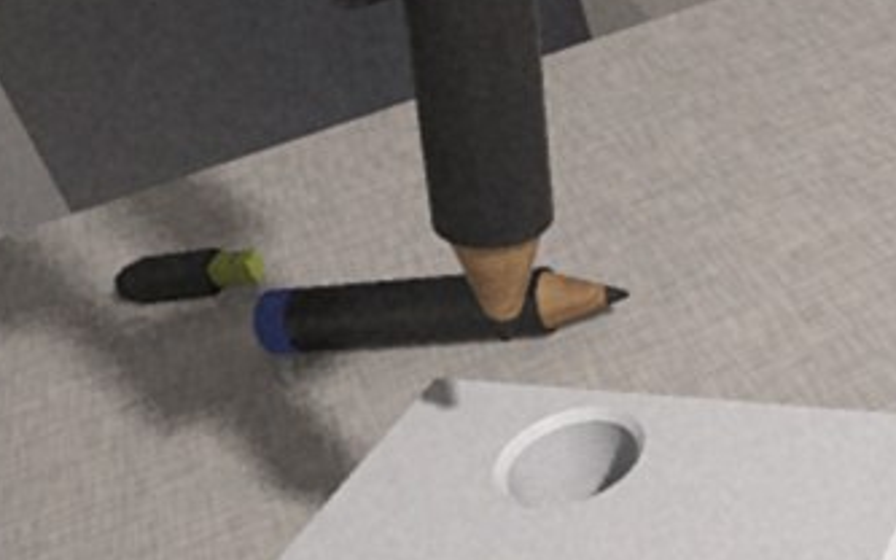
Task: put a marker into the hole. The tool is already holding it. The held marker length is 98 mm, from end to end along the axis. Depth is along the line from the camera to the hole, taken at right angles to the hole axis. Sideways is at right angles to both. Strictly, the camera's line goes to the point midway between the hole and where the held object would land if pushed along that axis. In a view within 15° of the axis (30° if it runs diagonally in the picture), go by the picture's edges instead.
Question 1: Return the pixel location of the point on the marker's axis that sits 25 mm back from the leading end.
(490, 193)

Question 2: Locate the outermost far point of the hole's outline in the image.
(555, 420)

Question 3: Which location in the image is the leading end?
(506, 339)

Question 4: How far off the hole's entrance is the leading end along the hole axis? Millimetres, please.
25 mm

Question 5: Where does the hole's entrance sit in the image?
(569, 455)

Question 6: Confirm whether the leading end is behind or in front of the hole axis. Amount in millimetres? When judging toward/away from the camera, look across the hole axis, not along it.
0 mm

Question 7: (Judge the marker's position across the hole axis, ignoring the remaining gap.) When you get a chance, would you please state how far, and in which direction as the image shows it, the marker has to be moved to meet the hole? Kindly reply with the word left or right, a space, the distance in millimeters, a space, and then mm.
right 3 mm

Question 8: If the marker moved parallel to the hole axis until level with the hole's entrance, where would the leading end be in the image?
(553, 463)

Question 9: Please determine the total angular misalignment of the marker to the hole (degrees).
12
